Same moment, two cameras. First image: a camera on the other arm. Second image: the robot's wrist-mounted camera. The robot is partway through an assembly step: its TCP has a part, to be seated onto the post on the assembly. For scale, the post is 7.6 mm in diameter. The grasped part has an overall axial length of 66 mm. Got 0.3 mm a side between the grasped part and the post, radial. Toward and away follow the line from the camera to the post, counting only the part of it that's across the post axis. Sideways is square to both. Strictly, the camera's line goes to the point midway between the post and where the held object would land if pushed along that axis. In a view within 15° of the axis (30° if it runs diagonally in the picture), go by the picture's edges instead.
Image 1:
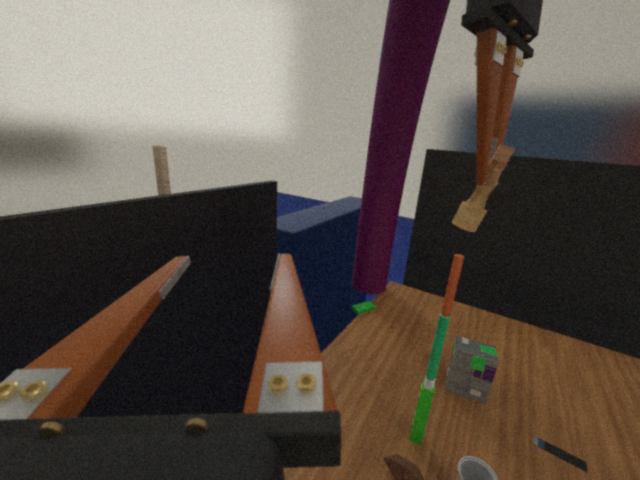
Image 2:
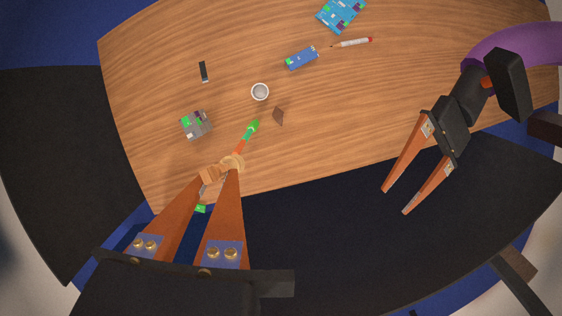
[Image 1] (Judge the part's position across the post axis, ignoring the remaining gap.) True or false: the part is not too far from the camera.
True

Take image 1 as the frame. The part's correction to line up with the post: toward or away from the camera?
Away

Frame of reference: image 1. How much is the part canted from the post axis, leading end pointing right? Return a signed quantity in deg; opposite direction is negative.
-14
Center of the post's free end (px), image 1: [459, 255]
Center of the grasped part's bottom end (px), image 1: [463, 226]
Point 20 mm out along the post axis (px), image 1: [464, 233]
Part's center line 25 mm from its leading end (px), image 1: [478, 198]
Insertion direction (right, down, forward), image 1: [-0.06, 0.94, 0.34]
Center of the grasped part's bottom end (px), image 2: [235, 164]
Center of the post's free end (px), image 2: [234, 155]
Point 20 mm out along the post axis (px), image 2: [231, 161]
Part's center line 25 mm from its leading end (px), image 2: [226, 167]
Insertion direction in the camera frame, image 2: [-0.01, -0.32, 0.95]
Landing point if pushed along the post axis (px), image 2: [240, 155]
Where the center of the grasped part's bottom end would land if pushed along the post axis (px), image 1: [456, 257]

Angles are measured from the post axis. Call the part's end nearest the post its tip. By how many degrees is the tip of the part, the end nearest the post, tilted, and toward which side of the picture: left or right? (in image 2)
12° to the right
